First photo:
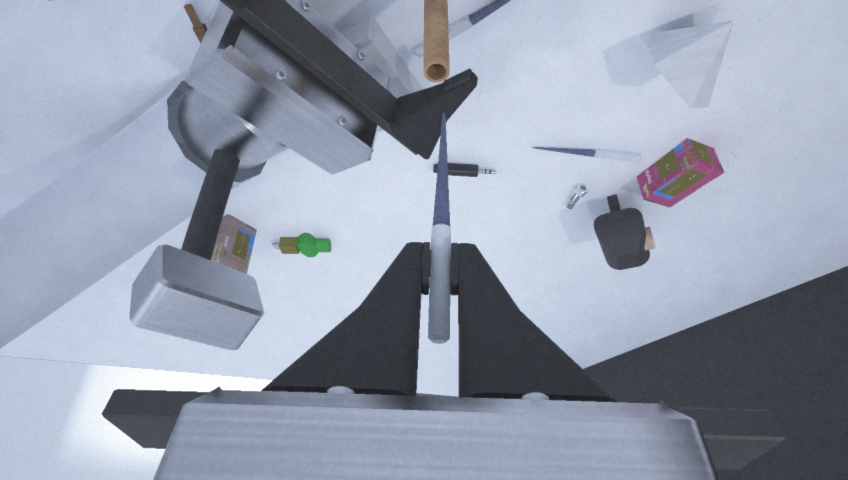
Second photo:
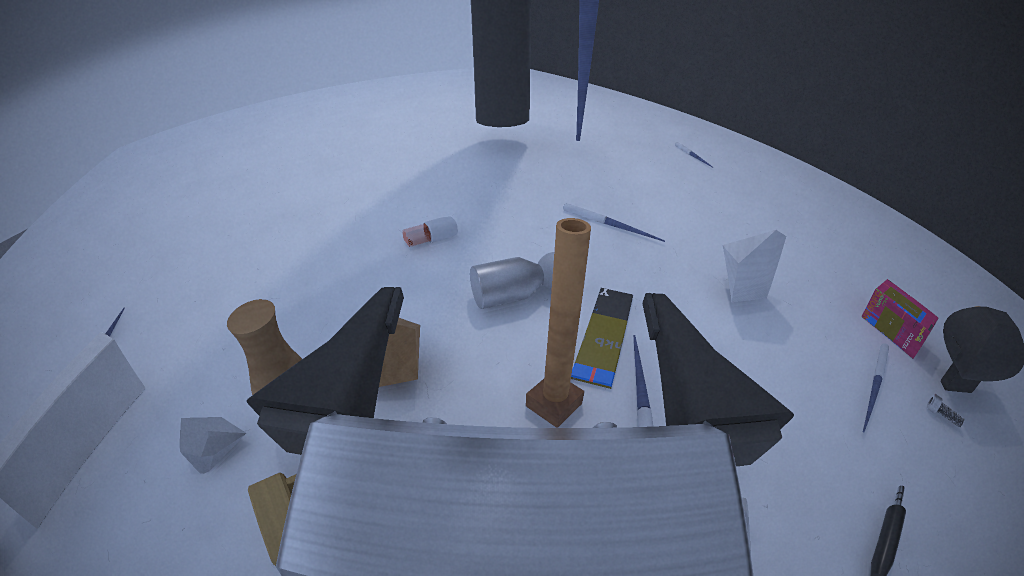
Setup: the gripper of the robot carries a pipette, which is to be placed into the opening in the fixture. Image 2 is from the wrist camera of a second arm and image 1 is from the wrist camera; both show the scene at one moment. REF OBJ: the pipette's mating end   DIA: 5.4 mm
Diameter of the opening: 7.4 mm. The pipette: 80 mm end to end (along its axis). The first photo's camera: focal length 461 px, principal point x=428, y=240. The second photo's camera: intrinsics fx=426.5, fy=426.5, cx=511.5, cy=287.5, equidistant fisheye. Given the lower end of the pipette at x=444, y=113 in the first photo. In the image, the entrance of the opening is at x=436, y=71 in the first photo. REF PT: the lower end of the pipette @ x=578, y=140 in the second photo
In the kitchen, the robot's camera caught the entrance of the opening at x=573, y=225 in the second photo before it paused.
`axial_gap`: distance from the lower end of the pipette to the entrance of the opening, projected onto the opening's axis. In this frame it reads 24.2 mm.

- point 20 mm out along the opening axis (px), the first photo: x=436, y=110
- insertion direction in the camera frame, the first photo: [0.00, -0.86, 0.51]
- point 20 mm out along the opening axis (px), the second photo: x=579, y=159
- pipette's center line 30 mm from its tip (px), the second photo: x=587, y=29
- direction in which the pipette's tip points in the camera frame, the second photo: [-0.02, 0.78, 0.63]
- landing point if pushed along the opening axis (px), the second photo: x=571, y=220
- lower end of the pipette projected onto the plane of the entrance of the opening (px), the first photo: x=443, y=66
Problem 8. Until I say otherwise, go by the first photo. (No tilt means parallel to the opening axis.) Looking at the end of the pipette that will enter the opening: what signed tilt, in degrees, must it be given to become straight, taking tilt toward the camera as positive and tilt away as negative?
-3°
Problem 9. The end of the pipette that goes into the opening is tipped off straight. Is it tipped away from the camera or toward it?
toward
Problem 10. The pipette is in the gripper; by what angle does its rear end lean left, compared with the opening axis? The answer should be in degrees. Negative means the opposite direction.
2
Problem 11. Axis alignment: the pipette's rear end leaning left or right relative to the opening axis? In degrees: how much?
left, 2°
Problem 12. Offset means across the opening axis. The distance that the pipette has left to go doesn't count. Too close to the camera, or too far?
Too close.
